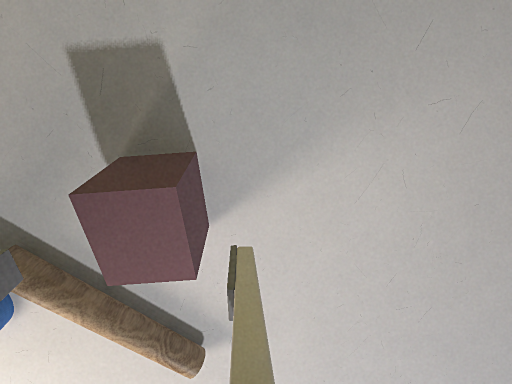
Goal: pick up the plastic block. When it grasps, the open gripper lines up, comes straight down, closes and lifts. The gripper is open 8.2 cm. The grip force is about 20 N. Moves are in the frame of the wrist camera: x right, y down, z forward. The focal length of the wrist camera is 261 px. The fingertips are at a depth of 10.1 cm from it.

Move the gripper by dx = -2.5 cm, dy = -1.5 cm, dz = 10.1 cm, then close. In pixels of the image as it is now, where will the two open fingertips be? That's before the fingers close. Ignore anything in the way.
(104, 208) and (211, 206)

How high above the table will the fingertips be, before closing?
0.4 cm

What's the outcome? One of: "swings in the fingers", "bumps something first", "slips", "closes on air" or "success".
success

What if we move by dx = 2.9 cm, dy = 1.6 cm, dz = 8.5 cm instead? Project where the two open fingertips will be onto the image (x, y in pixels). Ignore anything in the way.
(167, 252) and (282, 250)

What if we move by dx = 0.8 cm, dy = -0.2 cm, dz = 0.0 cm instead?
(36, 257) and (250, 253)
